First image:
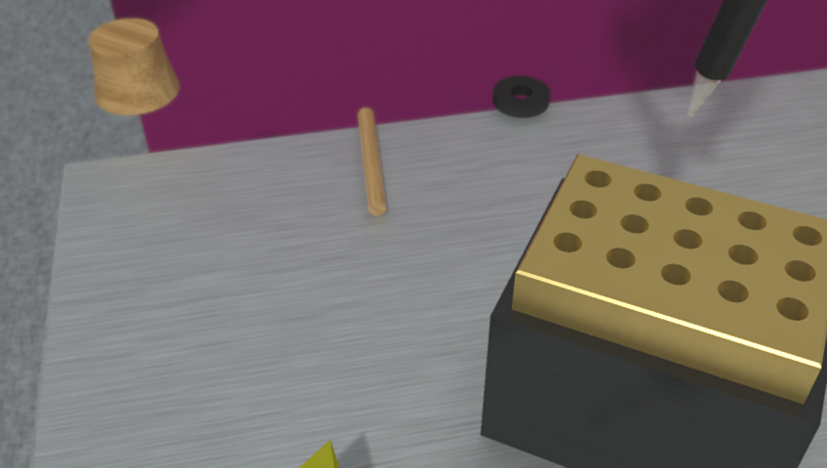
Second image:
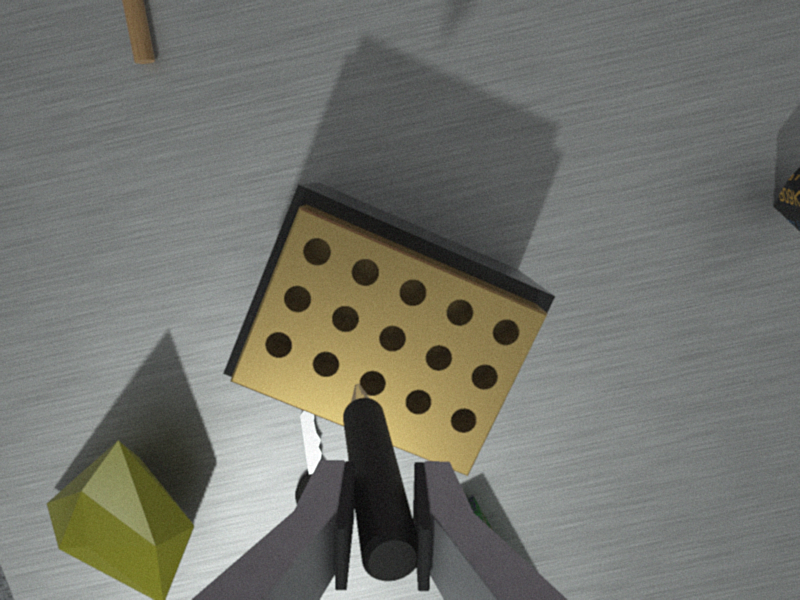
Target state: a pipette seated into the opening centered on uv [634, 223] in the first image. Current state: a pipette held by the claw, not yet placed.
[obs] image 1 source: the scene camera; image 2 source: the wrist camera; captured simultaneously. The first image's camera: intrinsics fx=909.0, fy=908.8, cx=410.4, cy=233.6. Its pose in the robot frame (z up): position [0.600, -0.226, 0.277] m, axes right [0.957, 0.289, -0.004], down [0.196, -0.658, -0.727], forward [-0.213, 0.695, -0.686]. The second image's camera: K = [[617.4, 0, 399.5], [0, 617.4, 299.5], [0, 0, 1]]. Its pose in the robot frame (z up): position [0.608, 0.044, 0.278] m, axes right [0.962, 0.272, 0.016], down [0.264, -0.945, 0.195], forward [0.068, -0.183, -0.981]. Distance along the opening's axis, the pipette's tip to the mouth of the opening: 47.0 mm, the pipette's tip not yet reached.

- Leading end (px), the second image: (357, 386)
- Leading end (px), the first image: (689, 115)
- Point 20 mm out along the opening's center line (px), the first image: (645, 175)
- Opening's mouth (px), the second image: (345, 319)
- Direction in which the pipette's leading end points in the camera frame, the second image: [-0.15, -0.29, 0.95]
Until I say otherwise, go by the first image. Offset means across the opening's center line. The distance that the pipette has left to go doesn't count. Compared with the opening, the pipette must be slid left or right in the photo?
Left
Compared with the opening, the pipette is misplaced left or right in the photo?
Right
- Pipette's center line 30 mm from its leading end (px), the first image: (732, 25)
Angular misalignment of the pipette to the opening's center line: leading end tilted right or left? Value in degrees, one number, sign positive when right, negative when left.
-9.2
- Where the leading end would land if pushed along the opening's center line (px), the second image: (364, 338)
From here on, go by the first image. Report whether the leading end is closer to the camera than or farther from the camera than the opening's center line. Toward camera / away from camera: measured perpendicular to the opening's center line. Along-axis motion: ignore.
Closer
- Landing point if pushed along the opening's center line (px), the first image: (658, 238)
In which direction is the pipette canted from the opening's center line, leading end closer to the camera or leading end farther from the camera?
Farther
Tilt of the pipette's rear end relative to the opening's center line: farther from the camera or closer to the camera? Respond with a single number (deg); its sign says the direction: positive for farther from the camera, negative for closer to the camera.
-3.1
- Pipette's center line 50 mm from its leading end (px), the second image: (381, 505)
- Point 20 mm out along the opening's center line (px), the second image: (340, 334)
